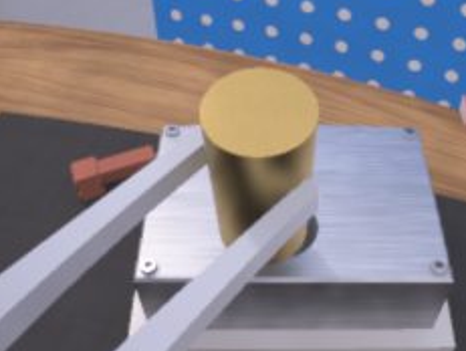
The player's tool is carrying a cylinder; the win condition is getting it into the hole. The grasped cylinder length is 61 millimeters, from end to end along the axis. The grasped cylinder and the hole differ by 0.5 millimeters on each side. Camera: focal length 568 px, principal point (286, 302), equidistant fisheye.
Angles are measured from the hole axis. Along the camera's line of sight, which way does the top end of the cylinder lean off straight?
Toward the camera

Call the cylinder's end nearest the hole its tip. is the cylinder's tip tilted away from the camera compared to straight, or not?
yes

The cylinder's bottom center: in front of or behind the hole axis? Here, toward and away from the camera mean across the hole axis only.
in front

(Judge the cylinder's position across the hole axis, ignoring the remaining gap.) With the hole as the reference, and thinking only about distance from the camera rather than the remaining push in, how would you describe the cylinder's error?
Closer to the camera than the target

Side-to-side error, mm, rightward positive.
-5 mm

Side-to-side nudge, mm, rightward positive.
5 mm
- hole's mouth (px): (276, 226)
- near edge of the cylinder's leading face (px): (263, 265)
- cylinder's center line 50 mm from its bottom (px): (259, 136)
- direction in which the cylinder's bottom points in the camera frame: [-0.02, 0.36, 0.93]
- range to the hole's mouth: 21.2 cm
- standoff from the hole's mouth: 13 mm
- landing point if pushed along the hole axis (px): (263, 250)
